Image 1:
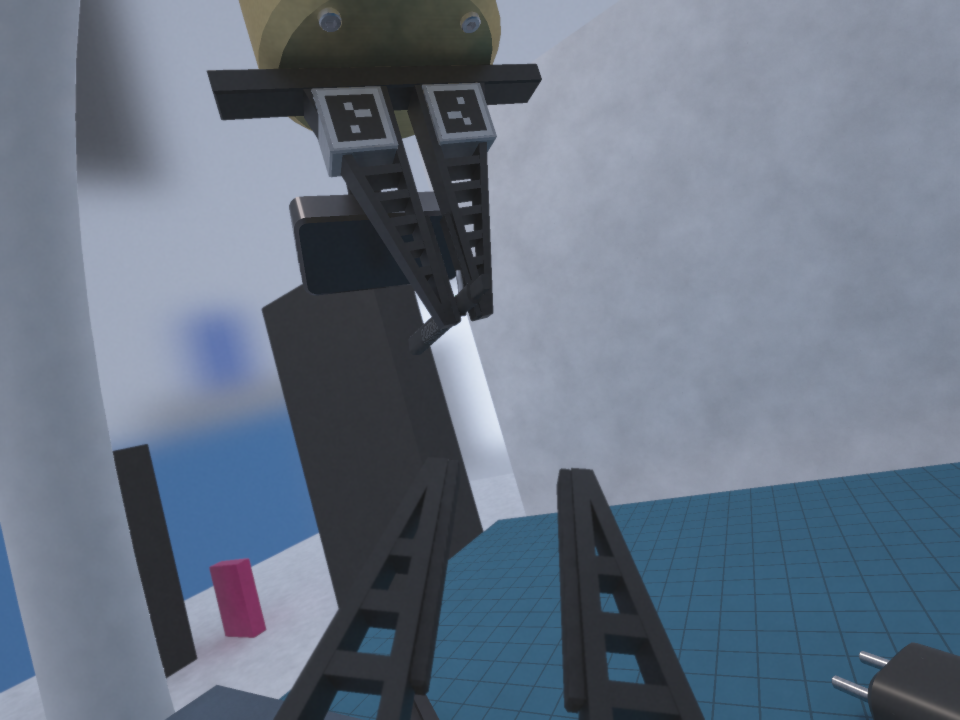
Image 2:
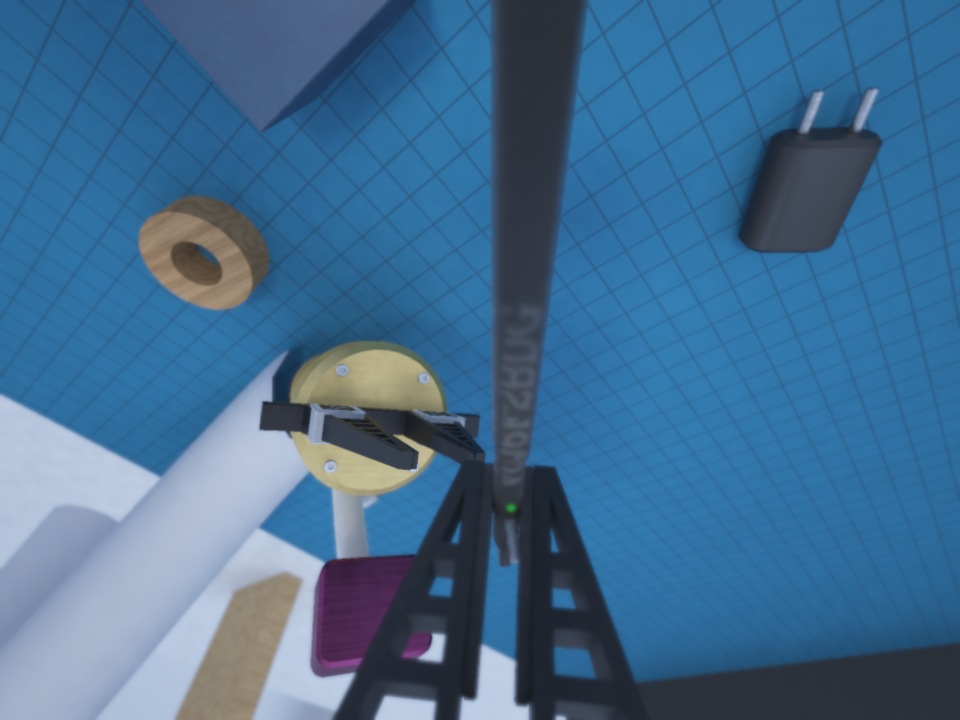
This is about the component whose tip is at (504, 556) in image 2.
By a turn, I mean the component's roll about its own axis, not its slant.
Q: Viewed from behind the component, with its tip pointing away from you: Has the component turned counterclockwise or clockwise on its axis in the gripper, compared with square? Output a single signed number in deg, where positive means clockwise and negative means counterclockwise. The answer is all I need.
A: -11

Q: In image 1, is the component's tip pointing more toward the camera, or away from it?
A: toward

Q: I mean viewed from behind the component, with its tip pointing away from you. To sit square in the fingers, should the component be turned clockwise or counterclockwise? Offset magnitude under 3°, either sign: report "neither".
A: clockwise

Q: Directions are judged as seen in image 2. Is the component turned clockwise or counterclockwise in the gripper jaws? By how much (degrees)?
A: 11° counterclockwise
